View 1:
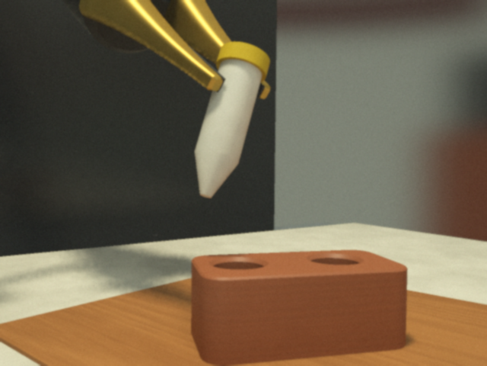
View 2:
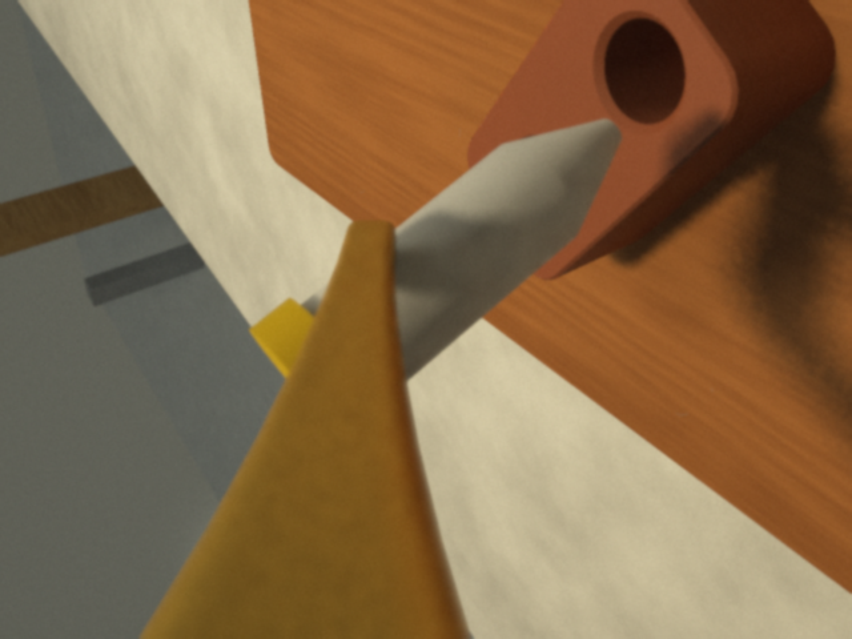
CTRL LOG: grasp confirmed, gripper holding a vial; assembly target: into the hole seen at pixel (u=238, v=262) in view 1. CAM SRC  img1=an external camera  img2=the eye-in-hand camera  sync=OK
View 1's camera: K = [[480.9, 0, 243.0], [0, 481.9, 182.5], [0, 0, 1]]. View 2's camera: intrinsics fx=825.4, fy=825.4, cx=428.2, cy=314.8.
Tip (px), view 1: (205, 195)
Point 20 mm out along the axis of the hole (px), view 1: (238, 223)
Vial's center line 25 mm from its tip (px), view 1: (218, 151)
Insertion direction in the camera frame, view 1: [-0.01, 1.00, 0.04]
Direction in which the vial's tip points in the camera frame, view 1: [-0.25, 0.94, -0.23]
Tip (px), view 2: (611, 131)
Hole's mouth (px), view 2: (637, 74)
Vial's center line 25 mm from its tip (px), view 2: (524, 203)
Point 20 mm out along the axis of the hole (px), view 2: (578, 93)
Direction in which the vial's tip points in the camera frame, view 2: [0.75, -0.63, 0.22]
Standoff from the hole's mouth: 32.3 mm
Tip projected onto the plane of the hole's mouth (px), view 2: (711, 94)
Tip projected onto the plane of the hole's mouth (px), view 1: (205, 257)
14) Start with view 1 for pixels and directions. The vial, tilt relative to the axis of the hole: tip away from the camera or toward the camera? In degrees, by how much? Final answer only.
Toward, 16 degrees
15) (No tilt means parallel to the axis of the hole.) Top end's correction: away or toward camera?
toward
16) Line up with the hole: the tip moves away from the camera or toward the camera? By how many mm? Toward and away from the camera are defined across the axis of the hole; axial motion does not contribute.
Toward, 13.9 mm
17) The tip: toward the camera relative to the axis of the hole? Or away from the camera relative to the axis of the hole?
Away
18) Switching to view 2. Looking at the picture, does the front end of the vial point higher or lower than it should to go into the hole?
higher
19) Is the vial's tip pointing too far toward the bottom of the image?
No
